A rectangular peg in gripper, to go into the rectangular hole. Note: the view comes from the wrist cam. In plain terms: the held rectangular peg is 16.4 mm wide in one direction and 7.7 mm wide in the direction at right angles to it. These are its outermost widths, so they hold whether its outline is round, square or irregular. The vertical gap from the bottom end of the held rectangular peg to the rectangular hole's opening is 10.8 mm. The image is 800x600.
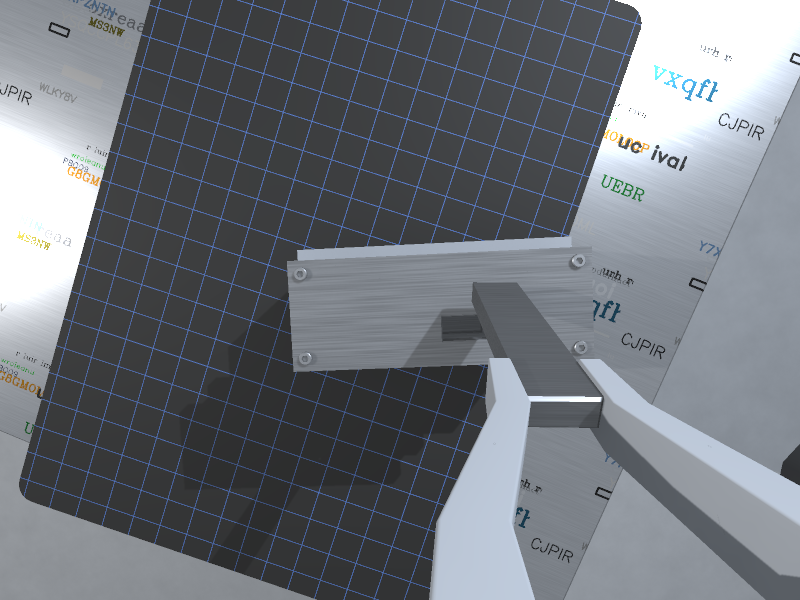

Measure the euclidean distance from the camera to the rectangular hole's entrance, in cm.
18.5 cm

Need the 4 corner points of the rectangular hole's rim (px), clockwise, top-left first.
(442, 316), (488, 314), (489, 339), (443, 341)

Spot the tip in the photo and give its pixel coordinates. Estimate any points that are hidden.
(493, 291)

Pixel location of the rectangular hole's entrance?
(465, 328)

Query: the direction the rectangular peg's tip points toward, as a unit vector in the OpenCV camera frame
[0.02, -0.33, 0.94]

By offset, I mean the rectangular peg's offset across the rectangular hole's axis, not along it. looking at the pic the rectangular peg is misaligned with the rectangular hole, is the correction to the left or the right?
to the left

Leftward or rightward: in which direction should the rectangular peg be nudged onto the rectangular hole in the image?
Leftward

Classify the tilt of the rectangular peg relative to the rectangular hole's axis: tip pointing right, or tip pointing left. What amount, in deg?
Left, 1°

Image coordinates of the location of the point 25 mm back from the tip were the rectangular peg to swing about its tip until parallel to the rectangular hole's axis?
(507, 296)

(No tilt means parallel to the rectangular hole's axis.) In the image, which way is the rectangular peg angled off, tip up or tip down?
Tip up

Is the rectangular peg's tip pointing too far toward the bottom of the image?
No

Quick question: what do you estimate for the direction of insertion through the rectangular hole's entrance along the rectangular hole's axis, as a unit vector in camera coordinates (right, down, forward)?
[0.04, -0.06, 1.00]

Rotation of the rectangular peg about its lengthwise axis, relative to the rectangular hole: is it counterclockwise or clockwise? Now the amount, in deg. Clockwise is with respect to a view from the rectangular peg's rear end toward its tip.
Clockwise, 3°

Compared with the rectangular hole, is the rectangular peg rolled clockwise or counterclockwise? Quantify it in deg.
Clockwise, 3°

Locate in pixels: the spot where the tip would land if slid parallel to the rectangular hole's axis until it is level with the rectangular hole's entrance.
(489, 289)

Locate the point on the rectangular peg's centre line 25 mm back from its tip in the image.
(508, 316)

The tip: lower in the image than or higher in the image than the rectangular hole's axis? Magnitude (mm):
Higher, 15.4 mm
